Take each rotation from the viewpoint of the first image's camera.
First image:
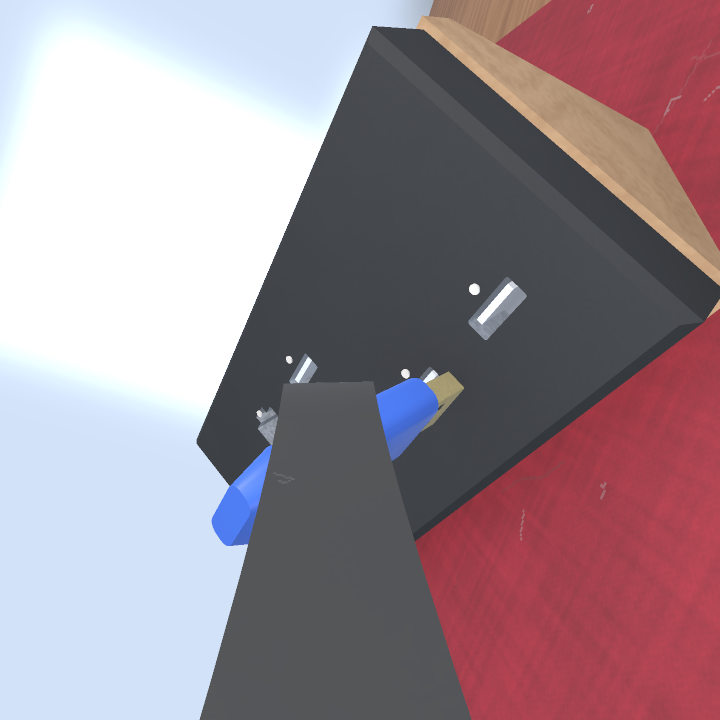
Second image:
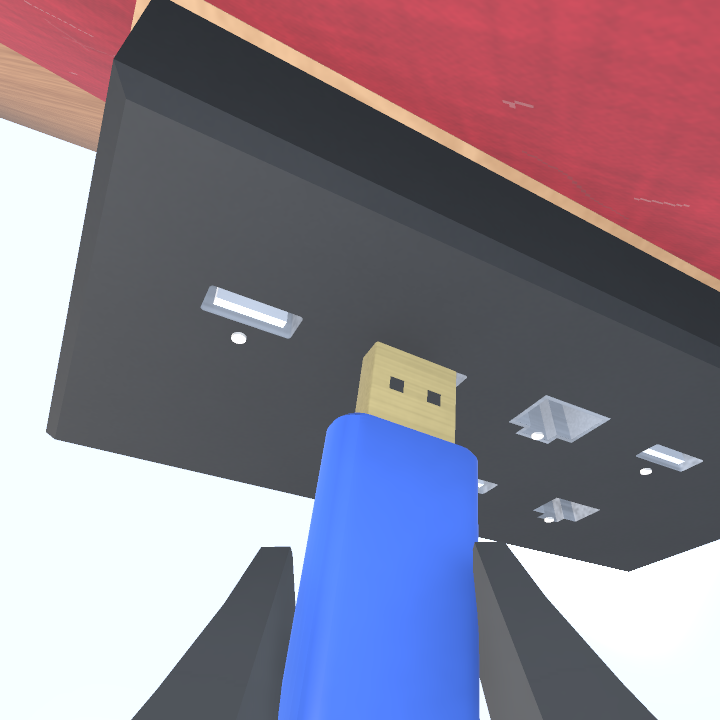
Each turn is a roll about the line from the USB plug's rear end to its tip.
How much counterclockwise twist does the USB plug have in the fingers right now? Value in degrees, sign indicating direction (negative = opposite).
-27
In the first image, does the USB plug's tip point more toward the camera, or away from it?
Away
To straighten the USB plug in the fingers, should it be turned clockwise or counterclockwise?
Counterclockwise
